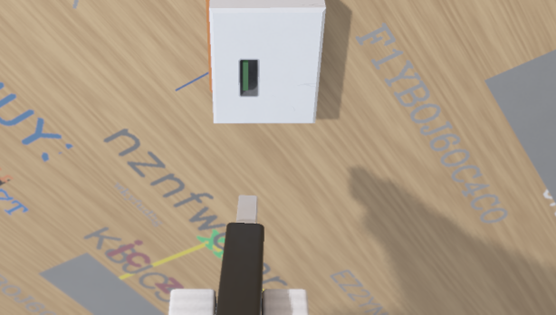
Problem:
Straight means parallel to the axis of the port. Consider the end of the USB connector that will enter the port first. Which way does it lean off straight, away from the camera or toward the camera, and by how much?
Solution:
Away from the camera, 10°
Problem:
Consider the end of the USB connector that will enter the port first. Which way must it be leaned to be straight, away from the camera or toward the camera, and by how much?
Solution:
Toward the camera, 10°
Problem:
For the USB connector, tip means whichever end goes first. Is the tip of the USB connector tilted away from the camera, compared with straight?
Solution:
Yes
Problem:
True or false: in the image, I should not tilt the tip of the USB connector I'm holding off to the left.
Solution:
False
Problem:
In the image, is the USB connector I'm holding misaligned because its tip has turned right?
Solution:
Yes
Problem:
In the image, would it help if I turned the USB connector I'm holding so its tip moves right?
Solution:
No
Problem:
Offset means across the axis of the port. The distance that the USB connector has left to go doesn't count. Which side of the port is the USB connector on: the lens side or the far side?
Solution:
the far side
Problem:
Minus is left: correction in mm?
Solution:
0.8 mm
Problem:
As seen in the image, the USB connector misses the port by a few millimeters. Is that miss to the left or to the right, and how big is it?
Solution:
To the left, 0.8 mm
